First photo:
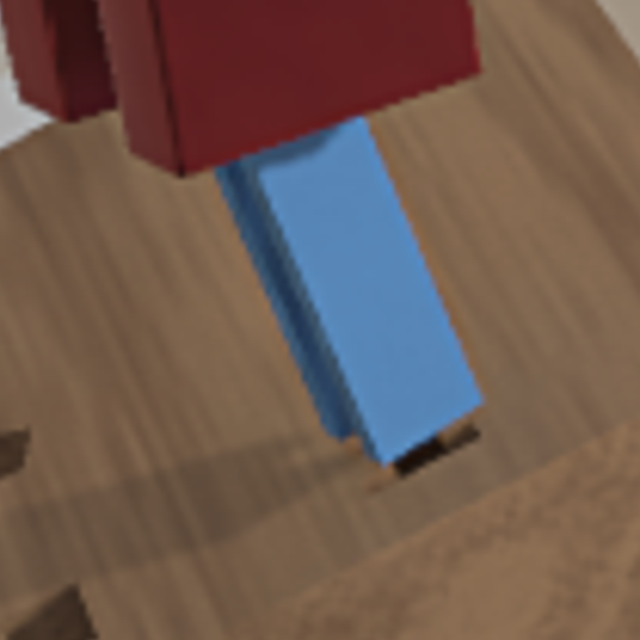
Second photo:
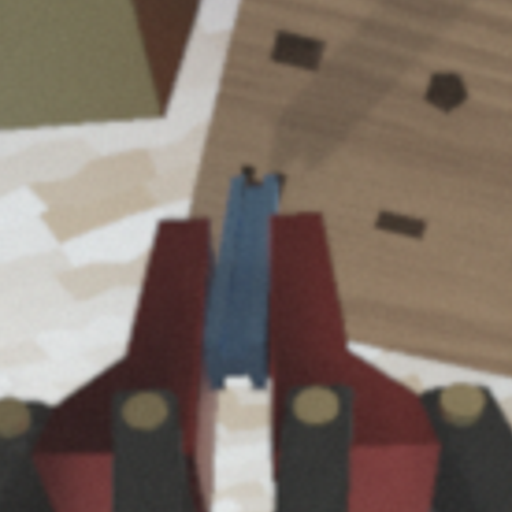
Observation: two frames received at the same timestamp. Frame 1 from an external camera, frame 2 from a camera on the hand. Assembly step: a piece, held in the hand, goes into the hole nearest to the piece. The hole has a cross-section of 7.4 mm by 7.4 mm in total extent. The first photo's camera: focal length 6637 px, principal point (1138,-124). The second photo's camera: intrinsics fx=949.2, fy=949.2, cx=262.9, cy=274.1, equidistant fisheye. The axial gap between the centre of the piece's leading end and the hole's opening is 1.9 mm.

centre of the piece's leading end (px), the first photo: (404,417)
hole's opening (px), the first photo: (410,440)
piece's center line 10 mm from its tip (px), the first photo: (344,276)
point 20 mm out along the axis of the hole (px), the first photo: (270,167)
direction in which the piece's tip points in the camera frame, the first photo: [0.30, 0.85, 0.42]
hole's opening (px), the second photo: (259,189)
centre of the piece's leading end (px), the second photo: (255,195)
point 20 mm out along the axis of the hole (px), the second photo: (254,245)
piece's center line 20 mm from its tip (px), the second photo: (247,260)
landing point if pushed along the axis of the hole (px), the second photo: (255,190)
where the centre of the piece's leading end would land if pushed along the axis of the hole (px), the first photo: (417,442)
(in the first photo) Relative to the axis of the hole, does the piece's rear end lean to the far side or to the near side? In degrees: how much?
0°
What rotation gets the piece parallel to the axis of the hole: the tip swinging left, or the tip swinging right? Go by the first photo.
right
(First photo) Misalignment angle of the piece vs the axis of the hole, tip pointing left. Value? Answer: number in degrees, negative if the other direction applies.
4
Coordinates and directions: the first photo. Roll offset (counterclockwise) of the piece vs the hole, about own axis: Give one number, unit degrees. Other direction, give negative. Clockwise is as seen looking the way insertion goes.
17
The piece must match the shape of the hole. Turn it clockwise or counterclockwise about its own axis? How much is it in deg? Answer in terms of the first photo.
17° clockwise
